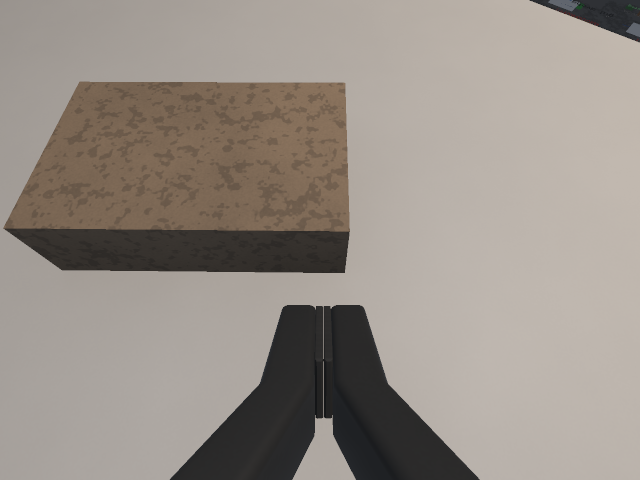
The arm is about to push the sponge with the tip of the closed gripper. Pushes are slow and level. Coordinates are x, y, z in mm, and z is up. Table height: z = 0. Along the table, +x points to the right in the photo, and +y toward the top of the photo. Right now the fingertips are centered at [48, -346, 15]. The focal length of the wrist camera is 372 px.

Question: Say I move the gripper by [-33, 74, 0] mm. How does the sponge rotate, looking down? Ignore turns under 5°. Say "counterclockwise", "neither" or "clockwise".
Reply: counterclockwise
